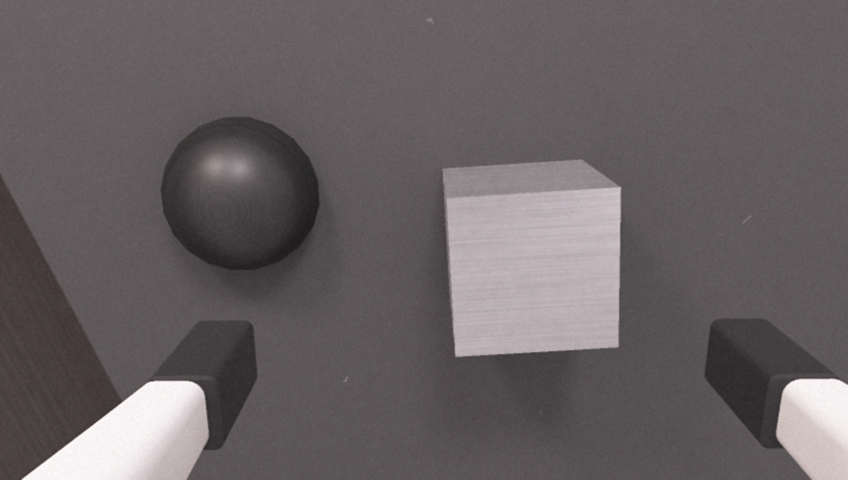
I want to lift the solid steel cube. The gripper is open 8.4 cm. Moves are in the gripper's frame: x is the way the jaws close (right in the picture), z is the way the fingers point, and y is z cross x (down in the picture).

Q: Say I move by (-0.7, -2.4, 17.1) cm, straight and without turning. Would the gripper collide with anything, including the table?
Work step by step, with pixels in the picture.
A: Path of the gripper's tip: (480, 350) to (432, 122)
Height above the table: 18.1 cm to 1.0 cm
Nothing is in the way.
Answer: No

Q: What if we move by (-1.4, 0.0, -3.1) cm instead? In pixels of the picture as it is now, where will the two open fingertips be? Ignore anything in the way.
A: (104, 446) and (694, 444)

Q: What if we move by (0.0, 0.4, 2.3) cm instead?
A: (282, 323) and (662, 321)
